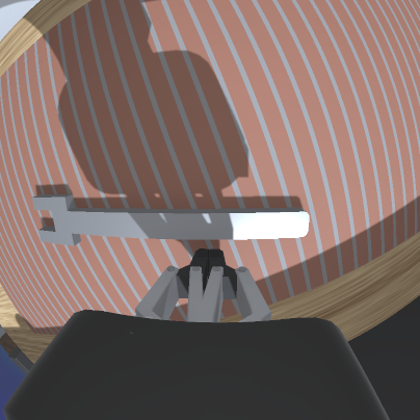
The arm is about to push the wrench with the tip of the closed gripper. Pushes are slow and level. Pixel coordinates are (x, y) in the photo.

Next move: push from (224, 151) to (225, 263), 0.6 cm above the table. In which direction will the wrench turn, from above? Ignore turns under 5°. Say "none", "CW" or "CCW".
CW

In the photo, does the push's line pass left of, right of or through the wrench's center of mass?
Right of it

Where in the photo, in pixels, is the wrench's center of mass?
(135, 223)

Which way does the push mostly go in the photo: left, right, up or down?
down
